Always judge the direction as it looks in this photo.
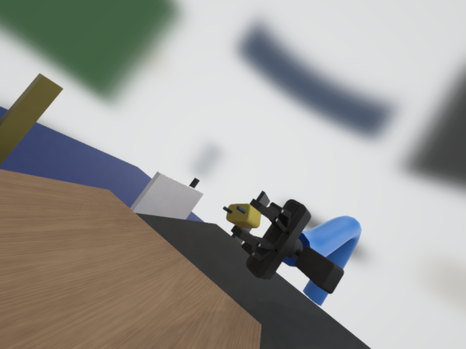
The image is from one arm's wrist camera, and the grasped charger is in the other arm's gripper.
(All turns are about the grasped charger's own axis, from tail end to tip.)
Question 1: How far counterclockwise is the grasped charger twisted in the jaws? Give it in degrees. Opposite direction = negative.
32
